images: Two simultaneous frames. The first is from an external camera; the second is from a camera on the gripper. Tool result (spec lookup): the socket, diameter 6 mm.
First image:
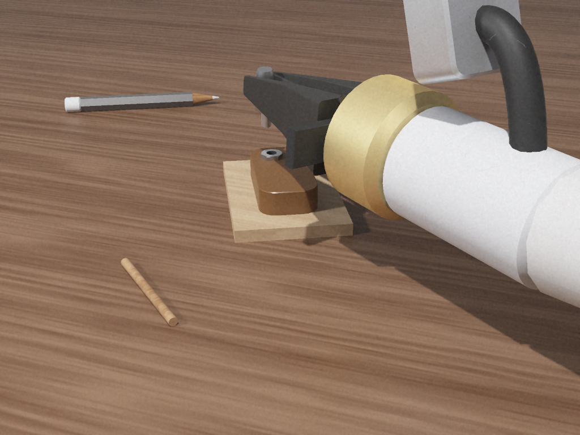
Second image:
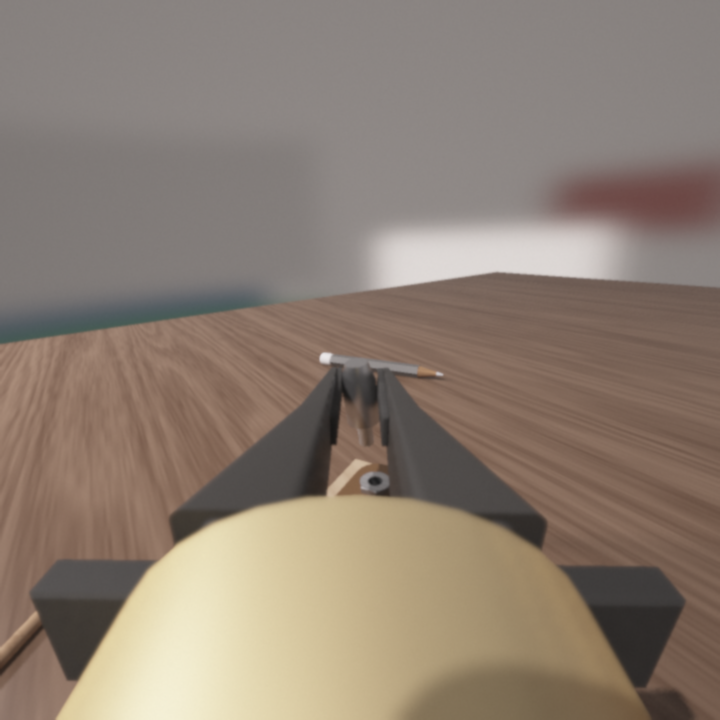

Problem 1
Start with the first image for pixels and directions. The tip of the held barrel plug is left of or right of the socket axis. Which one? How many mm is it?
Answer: left, 2.7 mm

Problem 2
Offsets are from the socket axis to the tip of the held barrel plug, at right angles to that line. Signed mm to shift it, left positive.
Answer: -2.7 mm

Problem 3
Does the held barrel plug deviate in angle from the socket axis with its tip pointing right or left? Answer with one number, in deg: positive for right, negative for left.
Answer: +1

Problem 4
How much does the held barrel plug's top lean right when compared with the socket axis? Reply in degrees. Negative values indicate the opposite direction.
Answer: -1

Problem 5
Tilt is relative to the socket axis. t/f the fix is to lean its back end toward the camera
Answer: false

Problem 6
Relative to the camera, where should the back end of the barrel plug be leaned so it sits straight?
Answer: Away from the camera
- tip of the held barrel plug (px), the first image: (266, 126)
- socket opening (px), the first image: (271, 152)
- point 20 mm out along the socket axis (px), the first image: (271, 119)
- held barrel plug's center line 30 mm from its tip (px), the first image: (264, 76)
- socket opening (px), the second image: (375, 481)
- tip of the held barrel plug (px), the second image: (367, 443)
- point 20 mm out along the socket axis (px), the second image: (373, 435)
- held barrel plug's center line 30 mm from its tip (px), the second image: (357, 373)
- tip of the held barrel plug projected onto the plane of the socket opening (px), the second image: (368, 479)
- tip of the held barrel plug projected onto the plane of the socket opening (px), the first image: (266, 153)

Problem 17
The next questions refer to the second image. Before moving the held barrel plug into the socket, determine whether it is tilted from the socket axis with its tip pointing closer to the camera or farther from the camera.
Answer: farther

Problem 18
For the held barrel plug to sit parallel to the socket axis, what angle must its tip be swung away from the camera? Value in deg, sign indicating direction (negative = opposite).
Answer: -5
